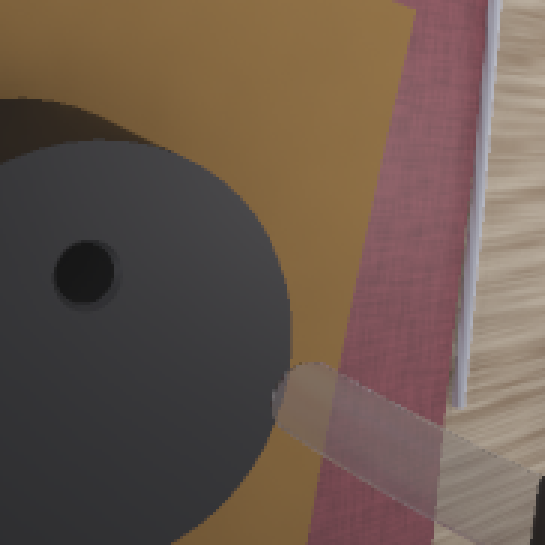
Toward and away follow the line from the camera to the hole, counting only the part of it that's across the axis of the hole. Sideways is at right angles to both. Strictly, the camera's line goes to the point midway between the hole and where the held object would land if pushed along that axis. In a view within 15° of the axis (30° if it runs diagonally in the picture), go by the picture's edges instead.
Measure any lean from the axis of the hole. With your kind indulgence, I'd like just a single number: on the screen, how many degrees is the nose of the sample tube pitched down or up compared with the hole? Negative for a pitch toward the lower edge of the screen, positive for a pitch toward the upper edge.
+4°

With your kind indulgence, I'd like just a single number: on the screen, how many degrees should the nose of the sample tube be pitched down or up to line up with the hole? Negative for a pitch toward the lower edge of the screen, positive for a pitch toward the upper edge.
-4°

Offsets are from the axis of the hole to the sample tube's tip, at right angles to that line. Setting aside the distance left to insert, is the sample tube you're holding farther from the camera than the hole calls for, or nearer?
Nearer

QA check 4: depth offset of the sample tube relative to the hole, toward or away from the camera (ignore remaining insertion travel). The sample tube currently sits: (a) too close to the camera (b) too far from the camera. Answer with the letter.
a

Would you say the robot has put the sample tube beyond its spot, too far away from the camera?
No

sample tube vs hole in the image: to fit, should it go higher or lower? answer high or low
low

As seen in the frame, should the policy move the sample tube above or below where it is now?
Below

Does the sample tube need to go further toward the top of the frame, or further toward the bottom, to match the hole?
Further toward the bottom
